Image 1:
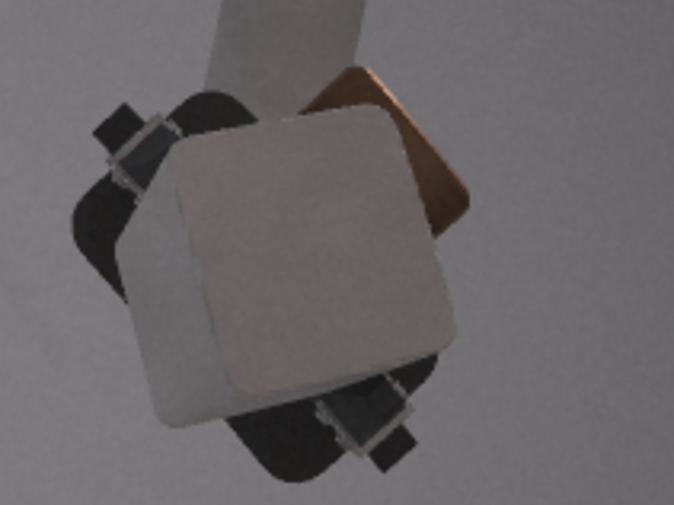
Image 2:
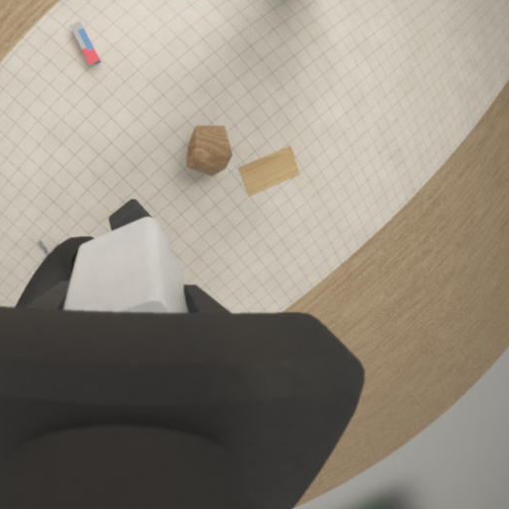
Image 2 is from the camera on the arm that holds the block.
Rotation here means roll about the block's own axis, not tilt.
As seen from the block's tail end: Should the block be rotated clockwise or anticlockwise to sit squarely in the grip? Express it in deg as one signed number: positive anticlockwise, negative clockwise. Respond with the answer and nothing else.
-27.7

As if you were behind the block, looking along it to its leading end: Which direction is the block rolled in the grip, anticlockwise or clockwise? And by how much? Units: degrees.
27.7° anticlockwise
